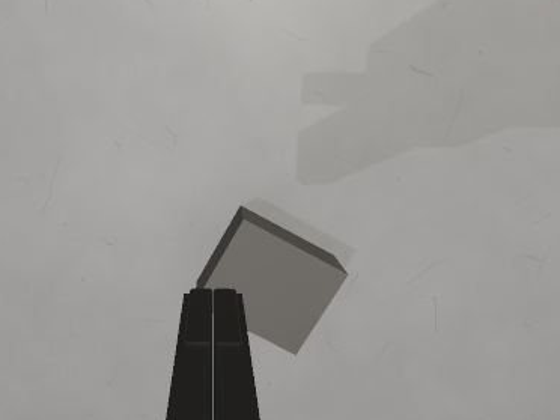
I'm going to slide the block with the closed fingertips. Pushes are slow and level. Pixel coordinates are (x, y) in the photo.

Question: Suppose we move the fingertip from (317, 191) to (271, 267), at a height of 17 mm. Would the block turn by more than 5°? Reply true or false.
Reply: false
